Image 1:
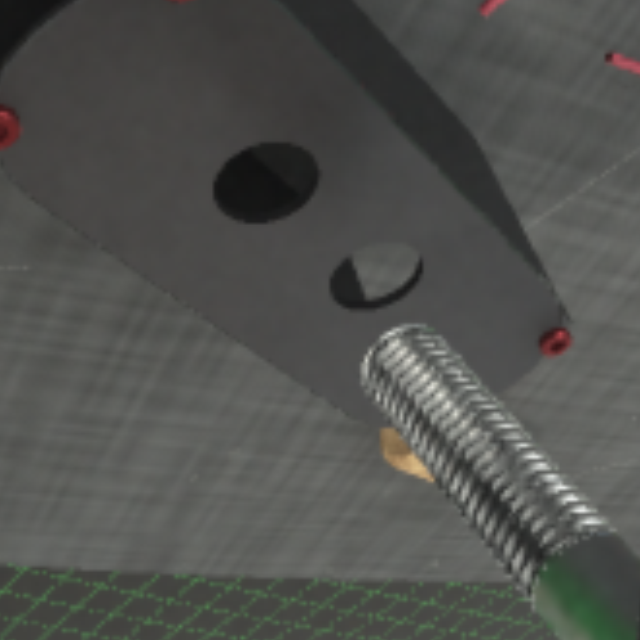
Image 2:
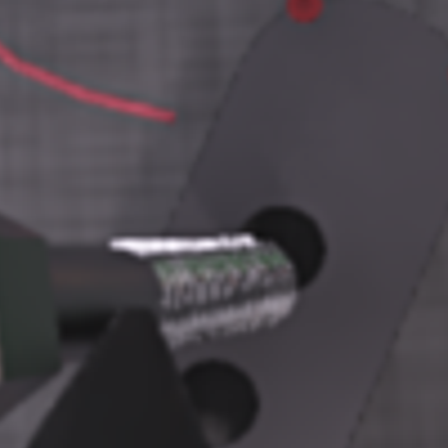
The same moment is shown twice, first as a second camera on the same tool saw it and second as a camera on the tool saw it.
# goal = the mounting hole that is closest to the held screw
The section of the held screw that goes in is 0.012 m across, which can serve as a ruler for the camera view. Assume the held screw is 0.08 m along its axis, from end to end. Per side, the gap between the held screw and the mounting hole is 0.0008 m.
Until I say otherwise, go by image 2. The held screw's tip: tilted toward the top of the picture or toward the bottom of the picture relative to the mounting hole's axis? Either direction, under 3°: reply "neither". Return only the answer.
neither
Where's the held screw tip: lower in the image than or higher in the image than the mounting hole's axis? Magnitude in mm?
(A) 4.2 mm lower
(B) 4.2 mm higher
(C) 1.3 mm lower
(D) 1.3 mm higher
A
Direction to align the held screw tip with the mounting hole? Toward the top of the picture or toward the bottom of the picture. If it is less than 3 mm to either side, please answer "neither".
Up
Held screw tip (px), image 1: (400, 361)
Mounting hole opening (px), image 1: (376, 277)
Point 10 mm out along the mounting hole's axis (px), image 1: (397, 330)
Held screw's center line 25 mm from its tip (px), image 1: (499, 479)
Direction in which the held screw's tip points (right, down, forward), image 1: [-0.48, -0.51, 0.72]
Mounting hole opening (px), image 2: (281, 249)
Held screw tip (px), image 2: (257, 283)
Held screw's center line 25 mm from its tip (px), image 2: (180, 292)
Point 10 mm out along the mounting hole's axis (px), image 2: (277, 251)
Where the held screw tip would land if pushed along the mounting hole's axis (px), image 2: (265, 276)
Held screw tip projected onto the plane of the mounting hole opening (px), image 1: (360, 259)
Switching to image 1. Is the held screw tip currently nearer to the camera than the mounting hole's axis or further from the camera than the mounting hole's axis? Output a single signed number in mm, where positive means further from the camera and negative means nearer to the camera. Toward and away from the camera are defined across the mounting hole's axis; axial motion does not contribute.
-4.7
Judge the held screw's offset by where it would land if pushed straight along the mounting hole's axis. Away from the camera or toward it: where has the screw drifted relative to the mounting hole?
Toward it
